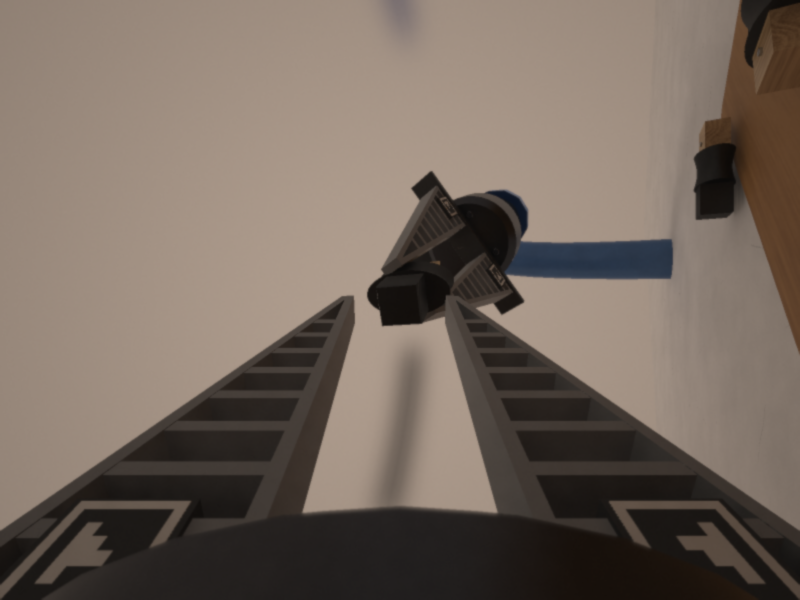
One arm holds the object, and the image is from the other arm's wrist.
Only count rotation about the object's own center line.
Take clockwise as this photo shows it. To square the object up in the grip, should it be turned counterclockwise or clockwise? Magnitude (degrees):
counterclockwise, 30°
